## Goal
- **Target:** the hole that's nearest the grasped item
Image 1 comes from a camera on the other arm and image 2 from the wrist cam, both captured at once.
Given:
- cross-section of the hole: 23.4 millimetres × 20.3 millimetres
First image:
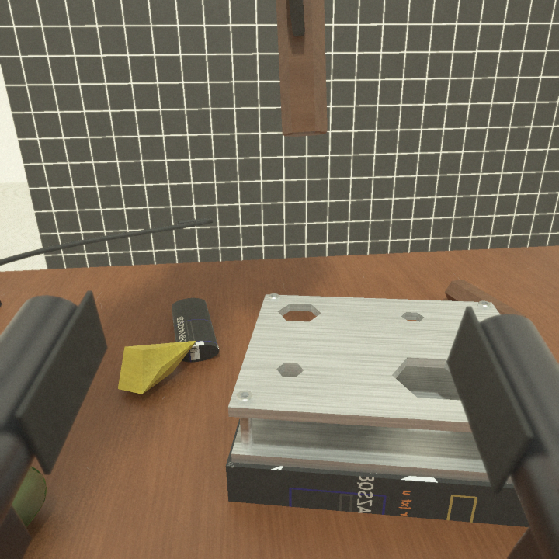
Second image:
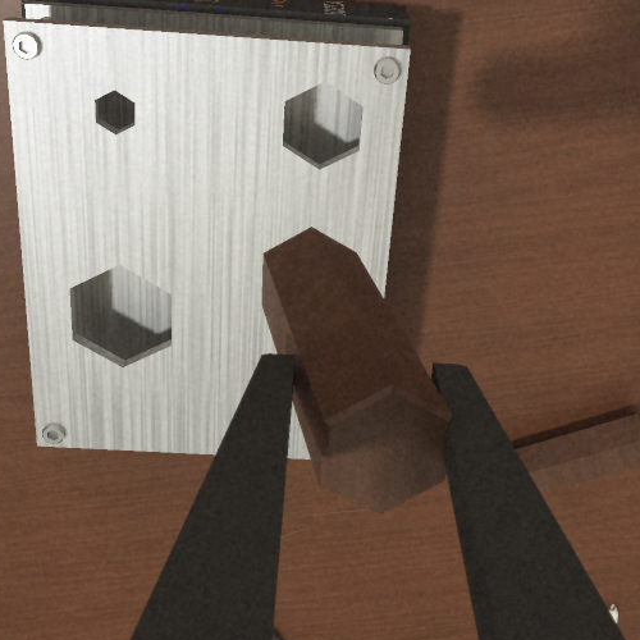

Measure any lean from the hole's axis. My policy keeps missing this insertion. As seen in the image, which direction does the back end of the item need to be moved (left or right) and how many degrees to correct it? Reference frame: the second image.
Left, 9 degrees
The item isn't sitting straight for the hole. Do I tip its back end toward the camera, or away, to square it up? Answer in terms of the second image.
Away
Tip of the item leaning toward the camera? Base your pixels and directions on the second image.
No
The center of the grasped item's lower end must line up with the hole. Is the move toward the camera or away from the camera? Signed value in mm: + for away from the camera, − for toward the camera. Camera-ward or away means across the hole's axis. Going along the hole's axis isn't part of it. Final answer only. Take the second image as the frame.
-2
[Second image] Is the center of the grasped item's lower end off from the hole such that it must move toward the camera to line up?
yes
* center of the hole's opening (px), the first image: (299, 312)
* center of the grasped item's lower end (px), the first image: (304, 134)
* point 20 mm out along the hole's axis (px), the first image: (299, 277)
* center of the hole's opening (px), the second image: (322, 126)
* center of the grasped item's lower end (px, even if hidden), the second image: (308, 277)
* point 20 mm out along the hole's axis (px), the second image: (323, 149)
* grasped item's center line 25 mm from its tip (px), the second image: (332, 331)
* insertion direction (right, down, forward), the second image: [-0.02, -0.49, 0.87]
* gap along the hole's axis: 91 mm
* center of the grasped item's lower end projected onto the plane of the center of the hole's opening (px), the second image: (308, 134)
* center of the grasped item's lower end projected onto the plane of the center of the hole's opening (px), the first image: (303, 315)
